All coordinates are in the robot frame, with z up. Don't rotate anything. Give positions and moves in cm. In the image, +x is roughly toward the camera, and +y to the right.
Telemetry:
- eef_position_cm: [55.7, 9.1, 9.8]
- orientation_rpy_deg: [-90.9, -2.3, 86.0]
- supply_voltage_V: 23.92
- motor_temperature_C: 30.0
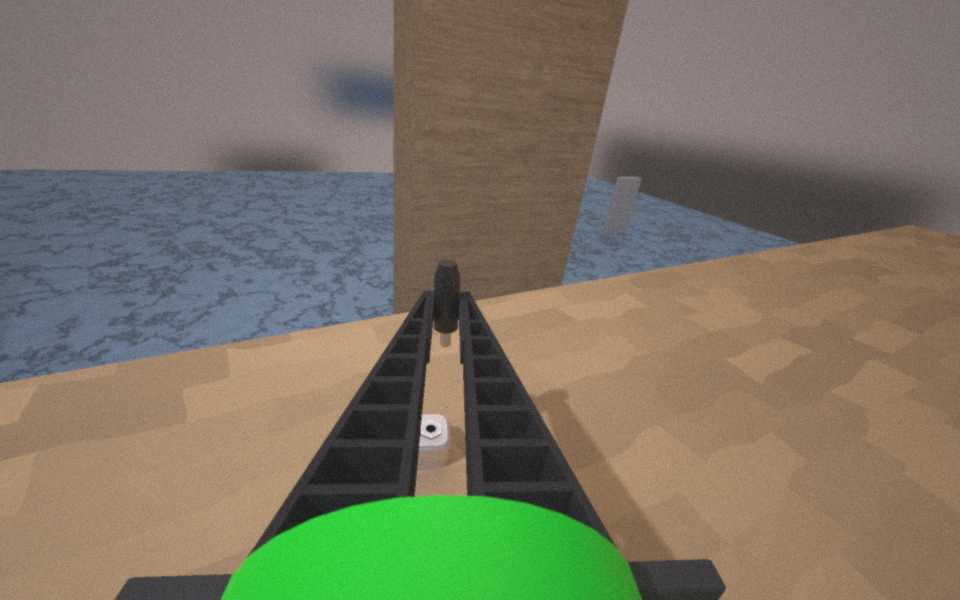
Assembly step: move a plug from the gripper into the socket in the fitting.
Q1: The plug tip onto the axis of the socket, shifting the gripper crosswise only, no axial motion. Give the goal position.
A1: [55.9, 8.6, 9.8]
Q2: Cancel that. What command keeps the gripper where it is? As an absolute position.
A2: [55.7, 9.1, 9.8]
